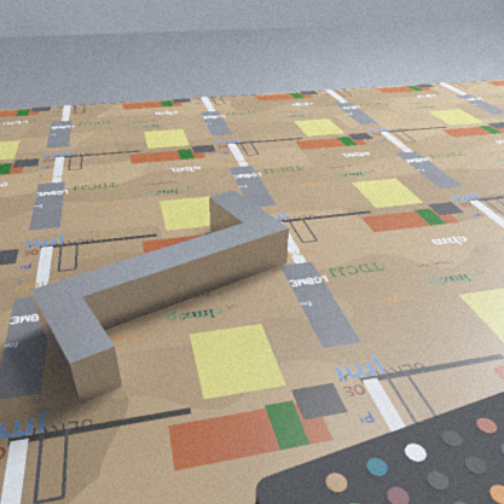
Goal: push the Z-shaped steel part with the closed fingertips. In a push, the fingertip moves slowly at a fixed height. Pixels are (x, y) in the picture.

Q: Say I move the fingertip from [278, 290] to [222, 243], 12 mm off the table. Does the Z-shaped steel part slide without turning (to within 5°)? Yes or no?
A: No
